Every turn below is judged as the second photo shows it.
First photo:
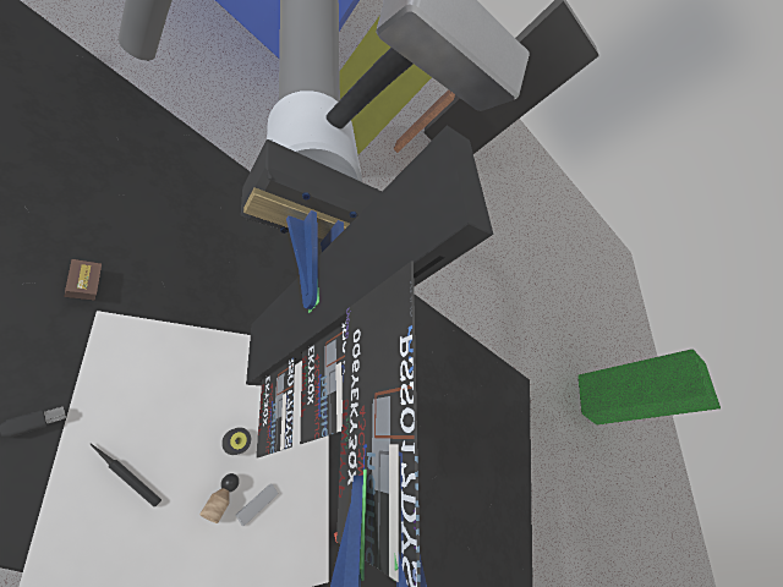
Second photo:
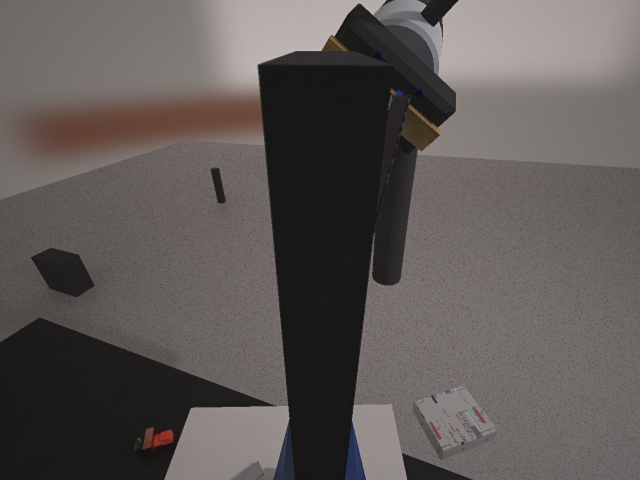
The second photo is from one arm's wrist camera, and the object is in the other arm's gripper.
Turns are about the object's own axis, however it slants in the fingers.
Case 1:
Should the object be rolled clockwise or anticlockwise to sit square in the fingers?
Clockwise
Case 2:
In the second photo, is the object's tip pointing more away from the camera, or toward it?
Toward
